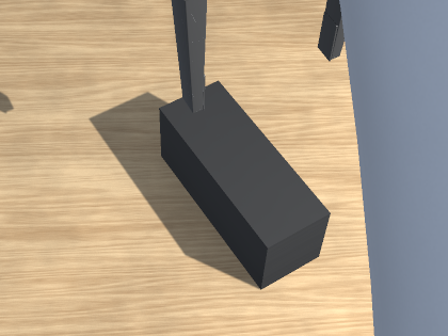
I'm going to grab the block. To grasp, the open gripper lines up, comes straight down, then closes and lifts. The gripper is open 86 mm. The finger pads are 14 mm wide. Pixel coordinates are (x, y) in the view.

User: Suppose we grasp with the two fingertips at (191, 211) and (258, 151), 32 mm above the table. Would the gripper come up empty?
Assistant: No
